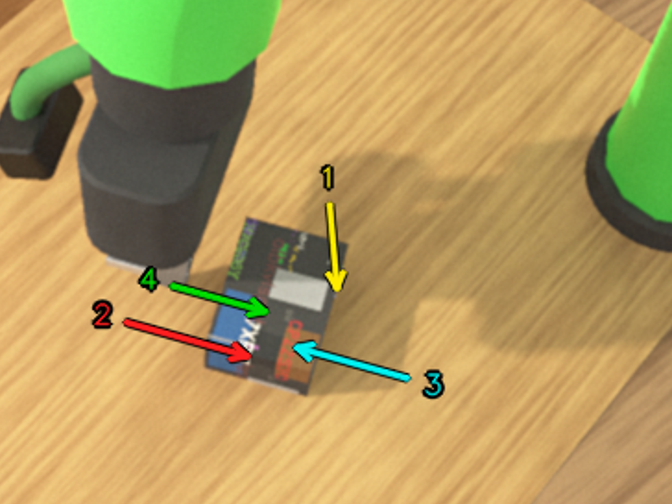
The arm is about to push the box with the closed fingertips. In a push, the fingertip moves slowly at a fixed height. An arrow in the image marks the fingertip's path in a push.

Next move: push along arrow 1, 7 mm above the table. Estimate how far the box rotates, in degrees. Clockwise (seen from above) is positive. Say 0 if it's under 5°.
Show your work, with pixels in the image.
The push goes from [329, 204] to [337, 287].
In the image, it goes mostly down.
The center of mass is at [276, 305]. Projected to the push's height, it's at [274, 313].
The push's line passes right of the center of mass.
Pushing down, right of the center of mass, turns it clockwise.
Answer: 18
